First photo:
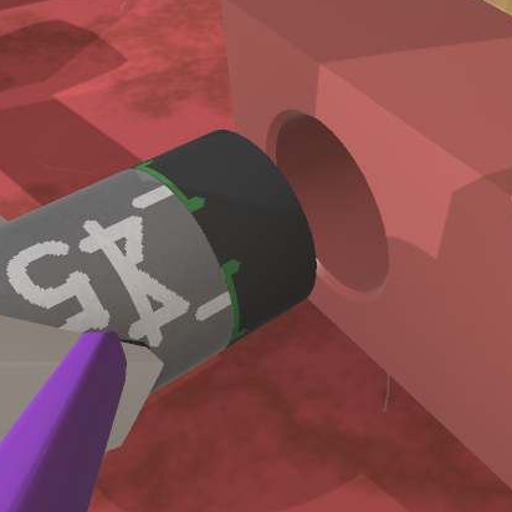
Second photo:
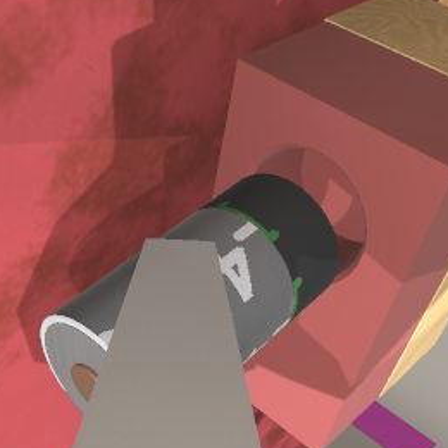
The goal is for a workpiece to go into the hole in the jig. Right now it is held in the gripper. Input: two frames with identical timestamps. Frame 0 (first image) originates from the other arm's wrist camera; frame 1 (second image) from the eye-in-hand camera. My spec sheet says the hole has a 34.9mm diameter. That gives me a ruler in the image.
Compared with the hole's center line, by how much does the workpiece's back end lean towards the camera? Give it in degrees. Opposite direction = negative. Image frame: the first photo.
+5

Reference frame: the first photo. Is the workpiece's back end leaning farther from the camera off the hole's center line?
no

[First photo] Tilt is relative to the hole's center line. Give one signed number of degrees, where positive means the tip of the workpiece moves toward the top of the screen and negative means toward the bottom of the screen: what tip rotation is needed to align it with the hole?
-3

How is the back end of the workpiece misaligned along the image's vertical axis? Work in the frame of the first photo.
Tilted down

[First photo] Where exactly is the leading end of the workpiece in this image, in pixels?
[255, 217]

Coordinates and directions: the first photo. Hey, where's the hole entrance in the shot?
[324, 208]

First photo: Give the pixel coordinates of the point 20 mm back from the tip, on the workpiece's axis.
[154, 270]

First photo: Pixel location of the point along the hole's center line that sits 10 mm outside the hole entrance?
[276, 230]

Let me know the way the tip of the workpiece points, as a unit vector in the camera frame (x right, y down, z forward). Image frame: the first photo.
[0.68, -0.39, 0.62]

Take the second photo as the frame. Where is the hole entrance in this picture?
[299, 218]

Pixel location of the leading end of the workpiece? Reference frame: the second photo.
[280, 237]

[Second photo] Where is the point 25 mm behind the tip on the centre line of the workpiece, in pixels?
[211, 292]

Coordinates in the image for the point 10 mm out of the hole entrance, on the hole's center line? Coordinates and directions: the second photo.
[275, 234]

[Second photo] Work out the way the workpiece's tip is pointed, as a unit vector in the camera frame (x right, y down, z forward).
[0.69, -0.57, 0.44]

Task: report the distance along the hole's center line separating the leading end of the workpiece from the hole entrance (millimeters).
12.7

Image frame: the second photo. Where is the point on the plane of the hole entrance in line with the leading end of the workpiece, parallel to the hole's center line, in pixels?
[311, 217]

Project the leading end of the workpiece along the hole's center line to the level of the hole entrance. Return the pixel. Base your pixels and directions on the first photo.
[316, 189]
